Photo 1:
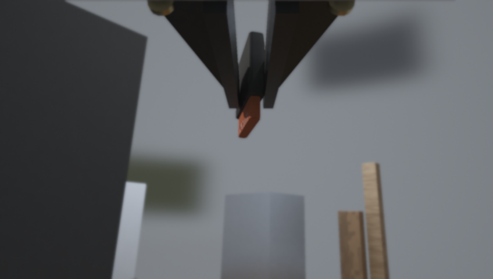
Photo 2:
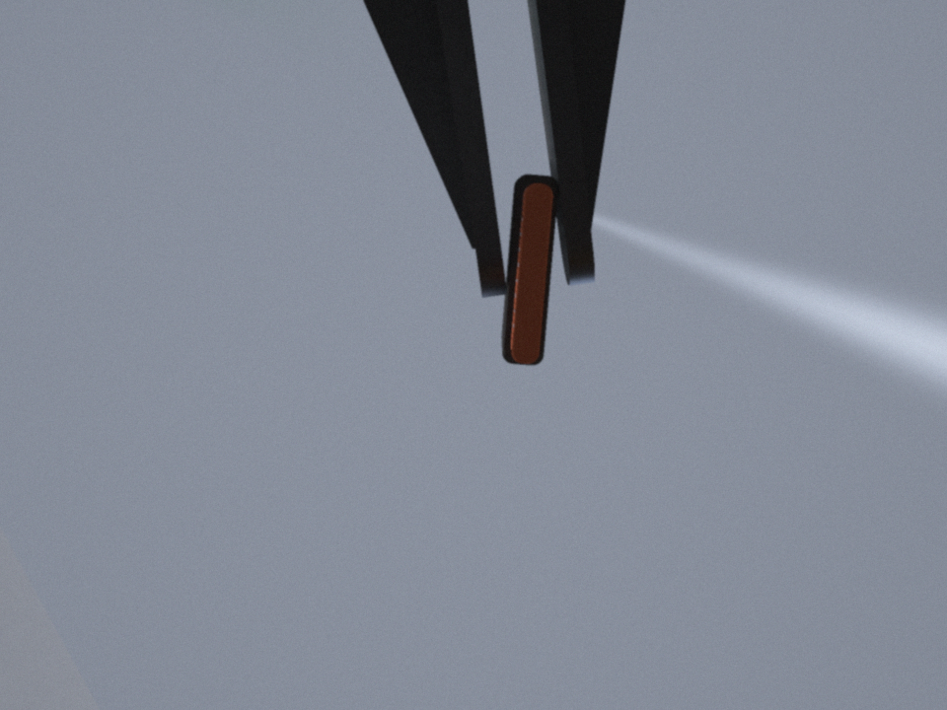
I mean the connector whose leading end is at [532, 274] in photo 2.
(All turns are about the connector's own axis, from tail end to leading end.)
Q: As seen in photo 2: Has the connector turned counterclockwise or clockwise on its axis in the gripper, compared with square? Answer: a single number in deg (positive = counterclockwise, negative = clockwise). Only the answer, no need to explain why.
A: -12
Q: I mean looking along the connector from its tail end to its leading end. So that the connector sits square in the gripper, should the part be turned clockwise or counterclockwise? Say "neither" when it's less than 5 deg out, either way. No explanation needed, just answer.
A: Clockwise
